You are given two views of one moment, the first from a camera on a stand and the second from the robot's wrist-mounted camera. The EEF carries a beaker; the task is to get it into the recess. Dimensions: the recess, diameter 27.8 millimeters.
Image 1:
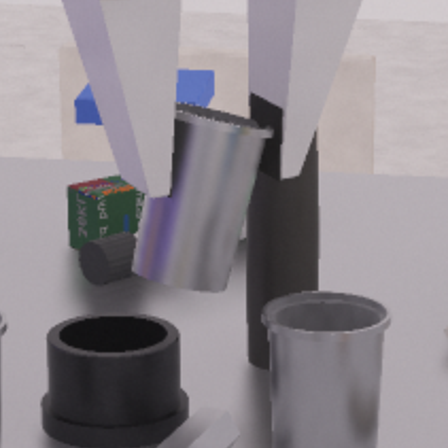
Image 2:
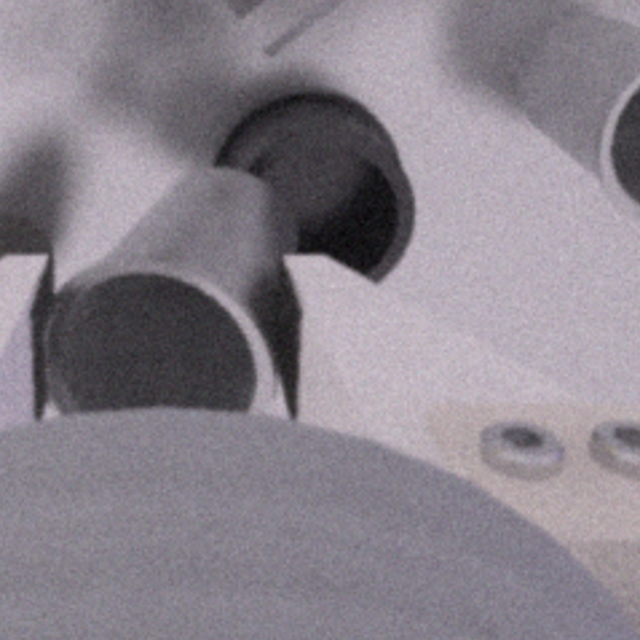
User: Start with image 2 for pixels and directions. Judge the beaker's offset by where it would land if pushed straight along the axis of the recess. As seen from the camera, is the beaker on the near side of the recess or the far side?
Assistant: near
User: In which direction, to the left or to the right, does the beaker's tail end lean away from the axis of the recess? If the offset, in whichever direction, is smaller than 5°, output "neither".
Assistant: left
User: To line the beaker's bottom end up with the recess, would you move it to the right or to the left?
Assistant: right
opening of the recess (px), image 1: (113, 333)
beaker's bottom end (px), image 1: (178, 279)
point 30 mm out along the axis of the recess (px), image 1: (110, 222)
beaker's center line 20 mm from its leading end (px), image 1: (195, 204)
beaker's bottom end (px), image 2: (223, 239)
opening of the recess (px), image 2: (321, 220)
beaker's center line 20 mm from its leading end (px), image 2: (195, 291)
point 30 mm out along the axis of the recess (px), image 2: (353, 294)
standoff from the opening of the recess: 1.23 cm
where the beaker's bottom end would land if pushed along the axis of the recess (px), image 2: (219, 212)
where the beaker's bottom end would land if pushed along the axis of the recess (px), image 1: (179, 323)
